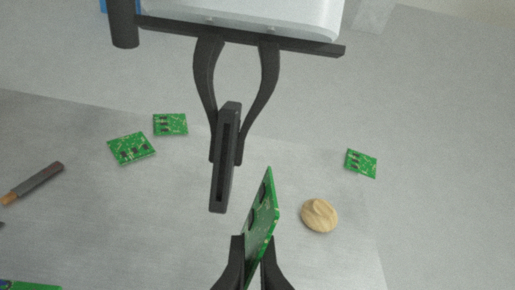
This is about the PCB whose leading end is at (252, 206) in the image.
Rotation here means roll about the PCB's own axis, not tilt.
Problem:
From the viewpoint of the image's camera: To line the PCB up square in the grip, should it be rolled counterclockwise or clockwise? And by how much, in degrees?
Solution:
20 degrees counterclockwise

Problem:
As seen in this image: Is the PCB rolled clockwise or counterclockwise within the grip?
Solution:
clockwise

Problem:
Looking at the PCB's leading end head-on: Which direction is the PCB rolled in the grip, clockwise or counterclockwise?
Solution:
counterclockwise

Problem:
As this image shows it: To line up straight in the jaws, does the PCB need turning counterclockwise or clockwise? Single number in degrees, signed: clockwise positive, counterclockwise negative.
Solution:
-20
